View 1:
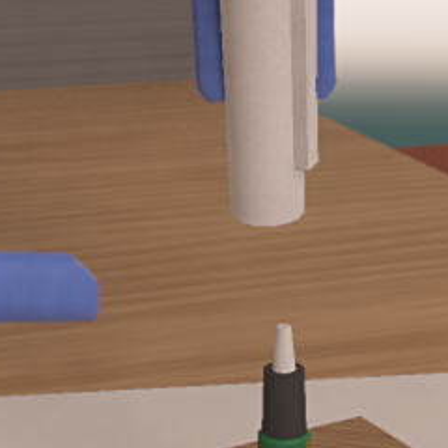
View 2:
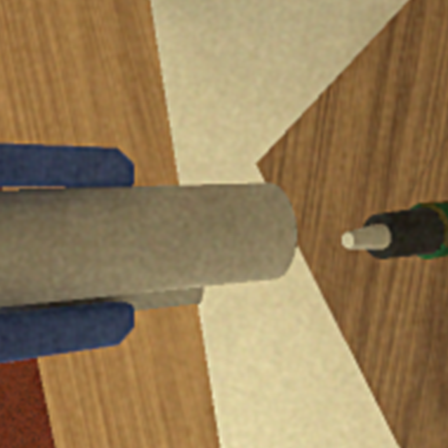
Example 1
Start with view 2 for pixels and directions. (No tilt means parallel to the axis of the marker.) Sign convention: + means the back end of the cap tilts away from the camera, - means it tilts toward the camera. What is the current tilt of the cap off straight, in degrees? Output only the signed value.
+11.6
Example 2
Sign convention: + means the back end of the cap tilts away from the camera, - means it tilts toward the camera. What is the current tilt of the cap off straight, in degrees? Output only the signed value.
+11.6
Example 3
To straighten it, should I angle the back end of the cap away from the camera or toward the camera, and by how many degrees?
Toward the camera, 11.6 degrees
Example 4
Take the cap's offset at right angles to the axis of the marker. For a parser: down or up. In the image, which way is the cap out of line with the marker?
up
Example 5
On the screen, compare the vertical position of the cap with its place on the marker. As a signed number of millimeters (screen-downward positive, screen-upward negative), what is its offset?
-2.4 mm
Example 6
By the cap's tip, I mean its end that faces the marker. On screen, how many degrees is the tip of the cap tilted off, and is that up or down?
1.9°, down
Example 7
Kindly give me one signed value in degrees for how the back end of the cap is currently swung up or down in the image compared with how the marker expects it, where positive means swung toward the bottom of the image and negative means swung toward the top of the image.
-1.9°
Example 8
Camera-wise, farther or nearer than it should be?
Nearer
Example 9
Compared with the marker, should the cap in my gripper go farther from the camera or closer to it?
It should go farther from the camera.
